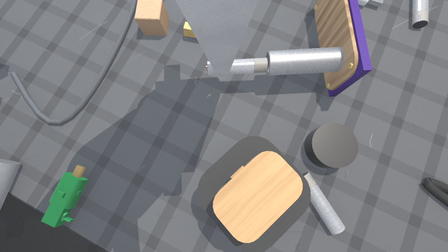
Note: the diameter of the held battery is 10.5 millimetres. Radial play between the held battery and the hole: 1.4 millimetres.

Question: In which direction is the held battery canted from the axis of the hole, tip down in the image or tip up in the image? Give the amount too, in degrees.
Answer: 0°
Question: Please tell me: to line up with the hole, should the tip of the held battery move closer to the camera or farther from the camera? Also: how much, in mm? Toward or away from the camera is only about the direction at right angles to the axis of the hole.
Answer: Unclear from this view: somewhere between 10.0 mm closer and 6.0 mm farther. I'd look again from closer, or from another side.
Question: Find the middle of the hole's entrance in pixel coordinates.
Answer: (267, 63)
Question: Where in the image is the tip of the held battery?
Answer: (267, 65)
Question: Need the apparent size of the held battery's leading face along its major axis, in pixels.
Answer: 14
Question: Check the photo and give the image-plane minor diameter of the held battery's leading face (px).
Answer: 2
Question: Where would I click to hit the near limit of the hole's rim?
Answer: (269, 63)
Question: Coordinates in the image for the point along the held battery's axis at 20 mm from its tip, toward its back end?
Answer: (239, 66)
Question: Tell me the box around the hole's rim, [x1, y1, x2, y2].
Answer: [265, 53, 269, 72]
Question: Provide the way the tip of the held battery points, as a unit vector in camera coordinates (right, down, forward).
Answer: [1.00, -0.04, -0.03]
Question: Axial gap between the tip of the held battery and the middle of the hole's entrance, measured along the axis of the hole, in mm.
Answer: 0.2 mm
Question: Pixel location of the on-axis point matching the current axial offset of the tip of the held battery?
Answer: (267, 63)
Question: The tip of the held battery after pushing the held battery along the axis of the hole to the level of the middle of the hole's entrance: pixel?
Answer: (267, 65)
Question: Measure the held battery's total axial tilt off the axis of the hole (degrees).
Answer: 1
